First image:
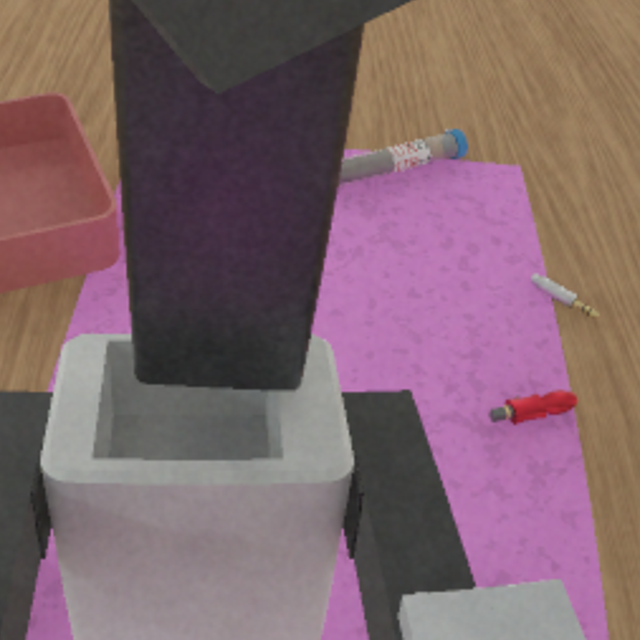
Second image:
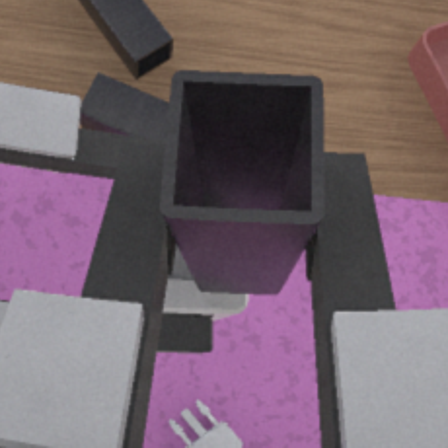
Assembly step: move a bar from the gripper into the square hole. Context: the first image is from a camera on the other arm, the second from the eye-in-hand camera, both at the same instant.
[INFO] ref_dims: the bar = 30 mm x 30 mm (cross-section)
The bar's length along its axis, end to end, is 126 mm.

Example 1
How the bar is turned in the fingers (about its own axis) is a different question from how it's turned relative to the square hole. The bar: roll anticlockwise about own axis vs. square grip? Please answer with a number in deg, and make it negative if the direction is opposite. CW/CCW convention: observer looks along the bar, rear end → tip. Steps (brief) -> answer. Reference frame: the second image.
Across its tip, its midline runs from (199, 251) to (281, 255)
Square in the fingers, that would run from (199, 251) to (281, 255)
So it's rolled about 0°
Final answer: 0
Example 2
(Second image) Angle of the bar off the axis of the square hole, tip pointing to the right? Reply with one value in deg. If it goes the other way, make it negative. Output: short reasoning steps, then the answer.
Tip at (240, 254)
50 mm back along its center line: (241, 226)
If it were straight, that would be at (287, 225)
The difference has a component of 44.4 px to the left
At about 3.23 px/mm, that's 44.4 / 3.23 = 13.7 mm
Its rear end leans asin(13.7 / 50) = 16° that way, so its tip points to the right
Final answer: 16
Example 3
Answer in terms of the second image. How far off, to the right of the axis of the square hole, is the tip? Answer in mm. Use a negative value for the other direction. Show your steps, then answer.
Tip at (240, 254), square hole at (197, 239)
Gap along the axis ≈ 5.8 mm
Pushed straight in, it lands at (236, 256)
Its miss has a component of 39.1 px to the right
Scale that way ≈ 2.63 px/mm
Offset = 39.1 / 2.63 = 14.9 mm
Final answer: 14.9
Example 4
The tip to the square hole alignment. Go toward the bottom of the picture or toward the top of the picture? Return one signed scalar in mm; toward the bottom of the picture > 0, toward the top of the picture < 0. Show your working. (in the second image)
Tip at (240, 254), square hole at (197, 239)
Gap along the axis ≈ 5.8 mm
Pushed straight in, it lands at (236, 256)
Its miss has a component of 14.7 px toward the bottom of the picture
Scale that way ≈ 2.59 px/mm
Offset = 14.7 / 2.59 = 5.7 mm
Final answer: -5.7
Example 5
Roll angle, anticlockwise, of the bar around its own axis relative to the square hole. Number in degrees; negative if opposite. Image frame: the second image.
-3
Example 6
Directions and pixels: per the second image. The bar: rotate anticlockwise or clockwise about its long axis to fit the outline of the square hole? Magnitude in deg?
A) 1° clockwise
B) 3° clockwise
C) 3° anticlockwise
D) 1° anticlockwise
C
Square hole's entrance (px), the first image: (188, 396)
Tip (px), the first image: (221, 320)
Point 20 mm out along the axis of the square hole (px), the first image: (187, 306)
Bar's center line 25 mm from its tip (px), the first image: (226, 231)
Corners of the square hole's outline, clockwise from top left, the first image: (107, 340), (271, 340), (283, 459), (92, 458)
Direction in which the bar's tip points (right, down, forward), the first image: [-0.01, 0.72, 0.69]
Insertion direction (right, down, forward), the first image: [0.00, 0.88, 0.47]
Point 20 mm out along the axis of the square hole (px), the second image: (210, 228)
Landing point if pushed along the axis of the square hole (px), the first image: (220, 344)
